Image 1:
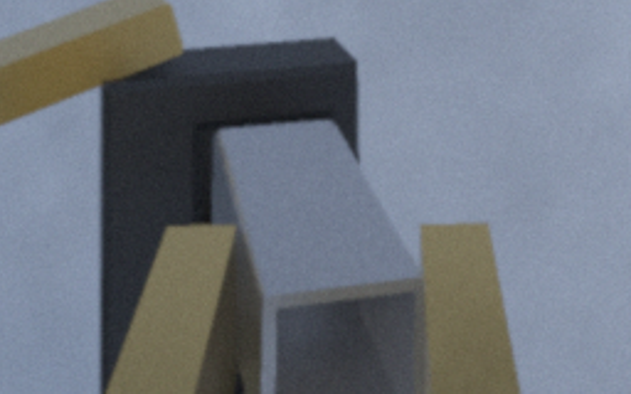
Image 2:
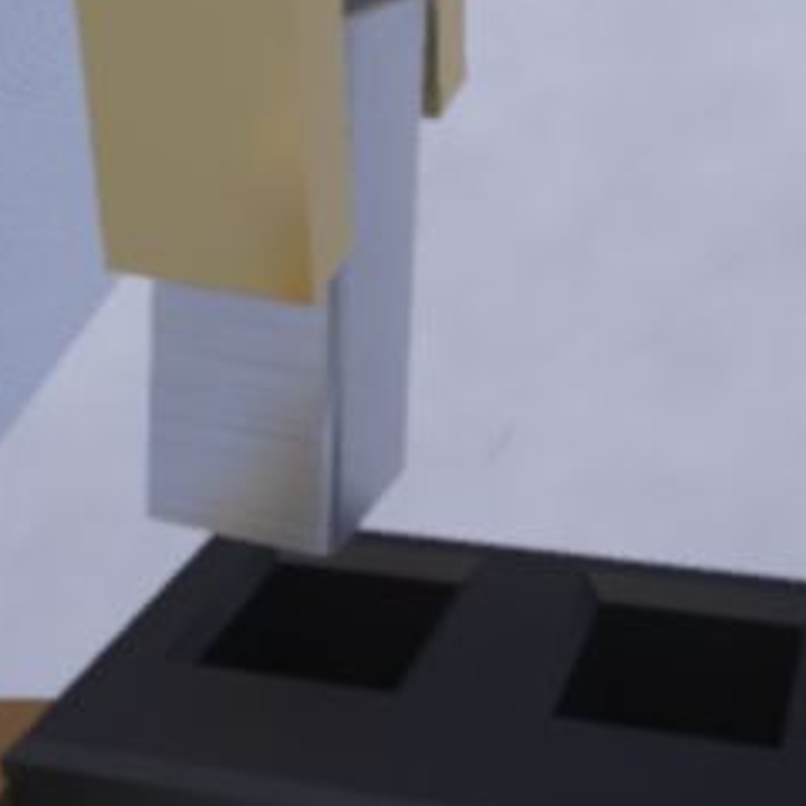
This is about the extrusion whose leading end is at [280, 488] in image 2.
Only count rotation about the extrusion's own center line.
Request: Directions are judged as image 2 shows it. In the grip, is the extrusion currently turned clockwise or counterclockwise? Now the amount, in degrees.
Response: 1 degree clockwise

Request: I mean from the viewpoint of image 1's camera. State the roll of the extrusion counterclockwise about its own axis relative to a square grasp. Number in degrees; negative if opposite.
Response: -1

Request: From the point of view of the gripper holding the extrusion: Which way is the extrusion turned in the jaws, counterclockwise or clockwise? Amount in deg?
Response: 1 degree clockwise
